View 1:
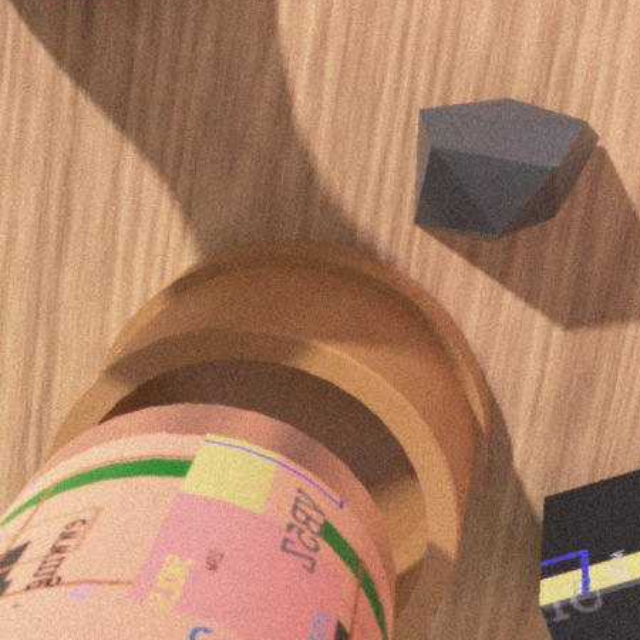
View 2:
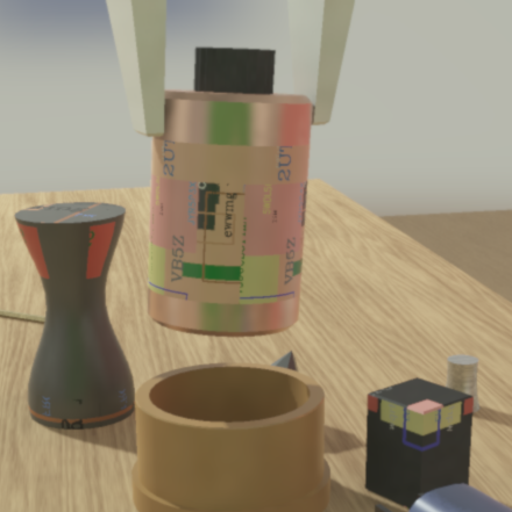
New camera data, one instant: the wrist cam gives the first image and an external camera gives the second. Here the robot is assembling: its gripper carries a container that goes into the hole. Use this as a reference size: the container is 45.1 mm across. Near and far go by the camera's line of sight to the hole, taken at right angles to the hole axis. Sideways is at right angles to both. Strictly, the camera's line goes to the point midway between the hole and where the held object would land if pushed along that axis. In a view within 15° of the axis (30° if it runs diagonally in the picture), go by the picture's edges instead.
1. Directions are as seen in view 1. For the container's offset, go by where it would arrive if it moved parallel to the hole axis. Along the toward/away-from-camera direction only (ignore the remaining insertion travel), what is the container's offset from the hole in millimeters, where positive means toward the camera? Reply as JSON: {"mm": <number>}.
{"mm": 5}
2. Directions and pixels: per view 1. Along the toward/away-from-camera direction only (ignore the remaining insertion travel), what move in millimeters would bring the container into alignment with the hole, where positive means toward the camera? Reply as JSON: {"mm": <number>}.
{"mm": -5}
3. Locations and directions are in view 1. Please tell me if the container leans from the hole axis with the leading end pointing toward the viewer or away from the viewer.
Away
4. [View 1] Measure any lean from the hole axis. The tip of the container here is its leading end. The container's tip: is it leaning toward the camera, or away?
away
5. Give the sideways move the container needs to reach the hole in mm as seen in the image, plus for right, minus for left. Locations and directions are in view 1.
+2 mm
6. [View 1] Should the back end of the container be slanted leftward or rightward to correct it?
It should be slanted leftward.
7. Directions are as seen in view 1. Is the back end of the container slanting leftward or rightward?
It slants rightward.
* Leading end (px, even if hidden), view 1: (203, 576)
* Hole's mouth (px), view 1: (249, 525)
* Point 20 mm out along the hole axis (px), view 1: (208, 610)
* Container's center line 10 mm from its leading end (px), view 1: (185, 623)
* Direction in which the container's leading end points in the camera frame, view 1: [-0.08, -0.24, 0.97]
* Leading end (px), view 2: (222, 320)
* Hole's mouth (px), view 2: (229, 392)
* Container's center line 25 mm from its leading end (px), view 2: (226, 237)
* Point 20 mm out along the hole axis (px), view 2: (228, 328)
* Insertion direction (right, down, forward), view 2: [0.03, 0.95, 0.31]
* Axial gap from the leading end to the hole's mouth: 21 mm
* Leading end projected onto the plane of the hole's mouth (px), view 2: (223, 386)
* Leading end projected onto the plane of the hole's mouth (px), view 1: (248, 489)
